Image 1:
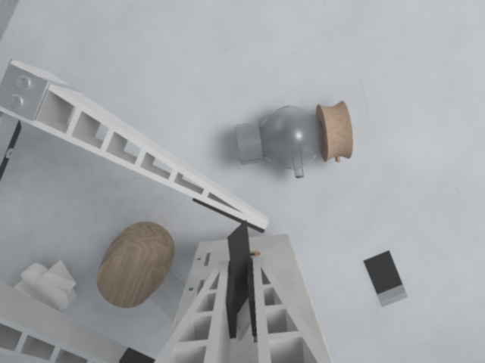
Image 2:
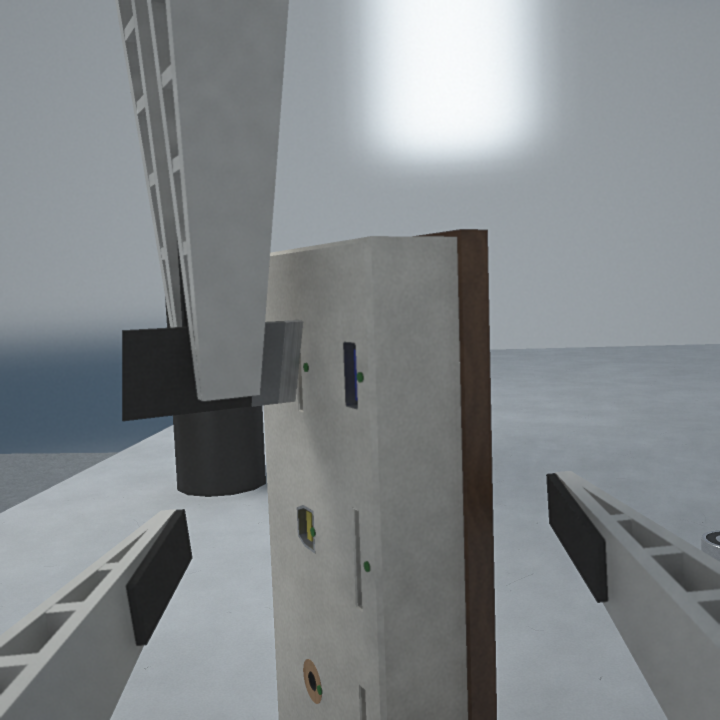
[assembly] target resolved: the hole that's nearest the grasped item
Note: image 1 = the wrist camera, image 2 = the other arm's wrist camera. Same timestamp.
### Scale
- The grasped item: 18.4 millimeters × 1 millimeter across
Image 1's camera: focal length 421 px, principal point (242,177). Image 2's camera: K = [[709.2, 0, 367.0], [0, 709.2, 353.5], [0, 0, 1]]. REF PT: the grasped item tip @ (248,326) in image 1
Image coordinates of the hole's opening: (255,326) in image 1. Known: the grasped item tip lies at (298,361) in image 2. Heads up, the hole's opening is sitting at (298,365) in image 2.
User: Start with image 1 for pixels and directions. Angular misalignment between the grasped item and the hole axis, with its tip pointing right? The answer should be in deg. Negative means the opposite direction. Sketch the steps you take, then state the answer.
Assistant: Tip at (248,326)
30 mm back along its center line: (239,245)
If it were straight, that would be at (239,245)
The difference has a component of 0.0 px right
At about 2.95 px/mm, that's 0.0 / 2.95 = 0.0 mm
Its rear end leans asin(0.0 / 30) = 0° that way
Answer: 0
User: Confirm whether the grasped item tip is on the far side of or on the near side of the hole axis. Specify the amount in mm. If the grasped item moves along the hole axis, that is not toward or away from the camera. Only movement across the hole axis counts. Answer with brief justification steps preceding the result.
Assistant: Image 1: tip at (248,326), hole at (255,326)
Image 2: tip at (298,361), hole at (298,365)
Let g be the gap along the axis, d the offset away from image 1's camera, and s the offset to the right in image 1
s ≈ -2.5 mm
In image 1 it looks 0.4 mm out along the axis: 0.87 g + 0.5 d = 0.4
In image 2 it looks -0.9 mm across the axis (down is positive): 1.0 d - 0.08 s = -0.9
Solving: g = 1.1 mm, d = -1.1 mm
Answer: Near side, 1.1 mm
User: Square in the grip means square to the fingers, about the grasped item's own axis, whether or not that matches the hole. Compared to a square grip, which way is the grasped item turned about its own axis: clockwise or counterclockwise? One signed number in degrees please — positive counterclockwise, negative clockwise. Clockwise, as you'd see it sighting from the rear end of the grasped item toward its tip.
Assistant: -18
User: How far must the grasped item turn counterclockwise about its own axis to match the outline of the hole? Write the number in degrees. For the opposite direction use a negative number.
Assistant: 18
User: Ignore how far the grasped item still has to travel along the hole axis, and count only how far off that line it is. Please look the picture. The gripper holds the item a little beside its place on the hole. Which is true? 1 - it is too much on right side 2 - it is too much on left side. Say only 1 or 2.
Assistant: 2
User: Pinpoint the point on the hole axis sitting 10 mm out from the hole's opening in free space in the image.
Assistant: (252,300)
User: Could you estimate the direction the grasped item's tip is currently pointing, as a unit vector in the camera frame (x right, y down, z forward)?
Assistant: [0.10, 0.98, 0.18]
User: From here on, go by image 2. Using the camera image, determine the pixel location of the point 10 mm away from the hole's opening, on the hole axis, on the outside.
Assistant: (255,369)
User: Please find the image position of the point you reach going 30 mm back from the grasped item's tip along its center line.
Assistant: (155,374)
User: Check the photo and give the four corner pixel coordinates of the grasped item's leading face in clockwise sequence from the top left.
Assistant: (301,319), (303,321), (295,401), (293,399)
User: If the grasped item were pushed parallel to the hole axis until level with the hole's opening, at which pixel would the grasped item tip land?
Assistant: (303,361)
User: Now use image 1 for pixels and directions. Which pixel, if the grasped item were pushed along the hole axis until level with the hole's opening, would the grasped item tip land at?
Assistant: (248,329)
